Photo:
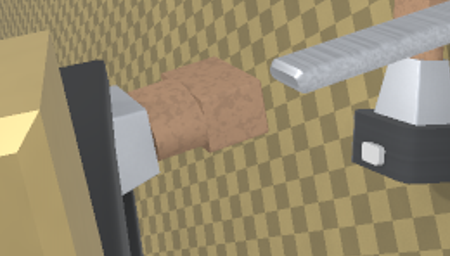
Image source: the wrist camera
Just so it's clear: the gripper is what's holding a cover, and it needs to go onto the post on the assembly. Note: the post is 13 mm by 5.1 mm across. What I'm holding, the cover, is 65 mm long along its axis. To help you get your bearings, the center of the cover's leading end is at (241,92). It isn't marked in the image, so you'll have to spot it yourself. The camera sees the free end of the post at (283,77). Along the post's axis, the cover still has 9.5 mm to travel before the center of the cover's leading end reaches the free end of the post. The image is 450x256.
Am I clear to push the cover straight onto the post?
Yes. It's lined up and straight, so push it straight on.

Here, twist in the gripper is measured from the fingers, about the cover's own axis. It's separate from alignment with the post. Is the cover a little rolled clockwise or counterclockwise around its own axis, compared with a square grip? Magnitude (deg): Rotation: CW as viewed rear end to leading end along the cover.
0 deg

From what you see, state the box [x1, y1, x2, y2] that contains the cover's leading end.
[214, 54, 270, 133]

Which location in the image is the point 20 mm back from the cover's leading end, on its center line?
(147,124)

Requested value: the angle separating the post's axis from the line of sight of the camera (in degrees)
64 deg

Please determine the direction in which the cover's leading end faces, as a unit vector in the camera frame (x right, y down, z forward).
[0.93, -0.28, 0.23]

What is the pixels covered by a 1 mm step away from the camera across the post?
2.2

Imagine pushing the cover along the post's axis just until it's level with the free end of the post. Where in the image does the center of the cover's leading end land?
(283,77)

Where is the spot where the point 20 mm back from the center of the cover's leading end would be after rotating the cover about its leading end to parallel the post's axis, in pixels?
(147,124)
